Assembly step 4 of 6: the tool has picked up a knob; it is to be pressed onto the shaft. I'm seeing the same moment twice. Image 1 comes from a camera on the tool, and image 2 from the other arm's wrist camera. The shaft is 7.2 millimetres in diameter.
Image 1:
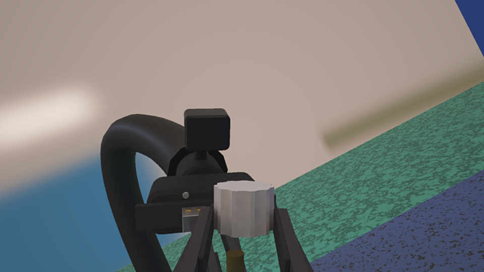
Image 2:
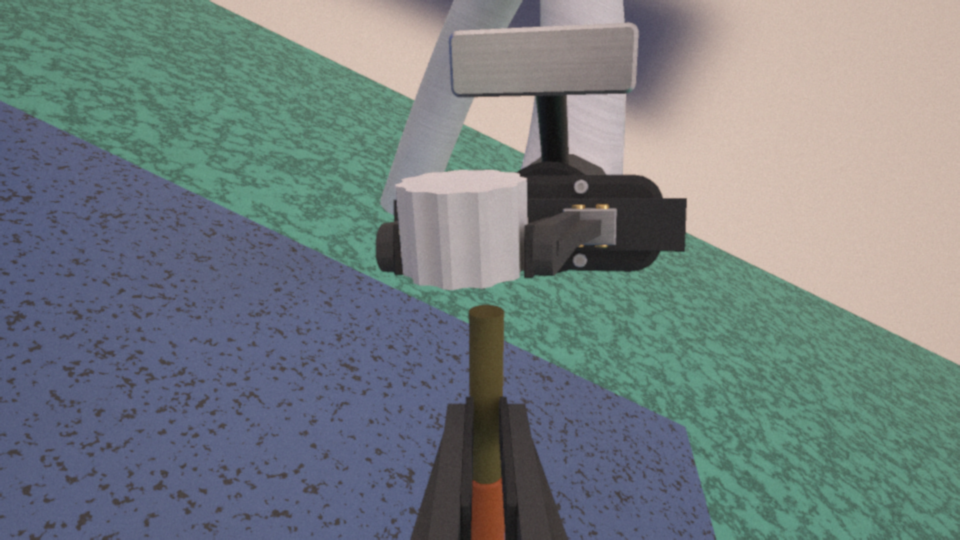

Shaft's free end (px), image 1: (234, 253)
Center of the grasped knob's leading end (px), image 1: (243, 227)
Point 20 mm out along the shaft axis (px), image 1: (233, 203)
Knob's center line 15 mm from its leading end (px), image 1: (244, 190)
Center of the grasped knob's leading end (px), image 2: (465, 267)
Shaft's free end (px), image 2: (486, 311)
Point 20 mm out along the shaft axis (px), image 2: (486, 214)
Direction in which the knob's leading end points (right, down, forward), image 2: [0.04, 0.95, 0.32]
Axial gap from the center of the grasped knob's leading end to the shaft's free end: 9.7 mm
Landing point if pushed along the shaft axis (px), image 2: (466, 313)
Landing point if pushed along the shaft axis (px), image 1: (244, 250)

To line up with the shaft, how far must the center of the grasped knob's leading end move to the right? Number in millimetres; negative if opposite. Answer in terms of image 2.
4.1

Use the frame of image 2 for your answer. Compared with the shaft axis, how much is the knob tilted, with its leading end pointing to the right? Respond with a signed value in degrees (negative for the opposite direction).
2

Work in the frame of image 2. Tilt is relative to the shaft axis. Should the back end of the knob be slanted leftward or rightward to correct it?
It should be slanted rightward.

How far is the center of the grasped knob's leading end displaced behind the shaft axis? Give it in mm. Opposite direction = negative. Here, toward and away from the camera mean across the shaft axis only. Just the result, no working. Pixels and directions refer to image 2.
-1.0

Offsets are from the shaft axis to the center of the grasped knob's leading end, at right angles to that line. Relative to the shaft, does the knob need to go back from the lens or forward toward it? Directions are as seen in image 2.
Back from the lens, 1.0 mm.
